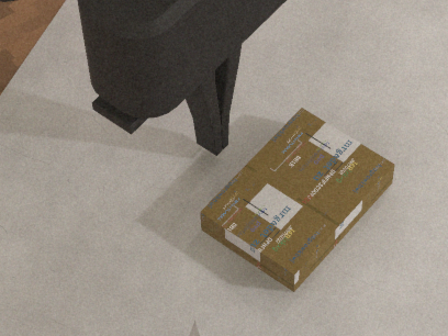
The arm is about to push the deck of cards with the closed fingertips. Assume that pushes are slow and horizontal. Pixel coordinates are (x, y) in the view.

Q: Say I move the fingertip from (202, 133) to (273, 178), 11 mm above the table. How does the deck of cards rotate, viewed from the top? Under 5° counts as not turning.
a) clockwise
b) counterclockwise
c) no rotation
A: c
